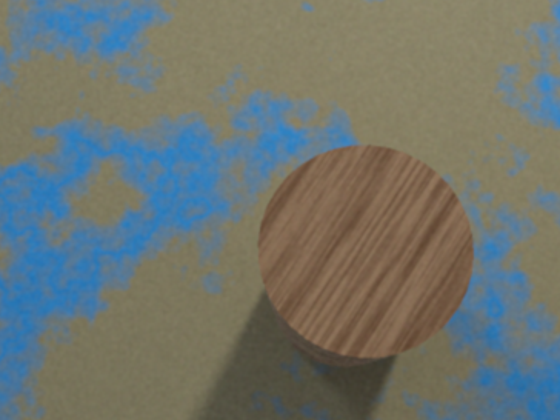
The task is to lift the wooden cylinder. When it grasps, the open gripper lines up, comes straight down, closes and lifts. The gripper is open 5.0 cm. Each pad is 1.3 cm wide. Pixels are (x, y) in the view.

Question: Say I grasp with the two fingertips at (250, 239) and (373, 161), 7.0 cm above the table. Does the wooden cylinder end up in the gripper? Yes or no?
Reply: No
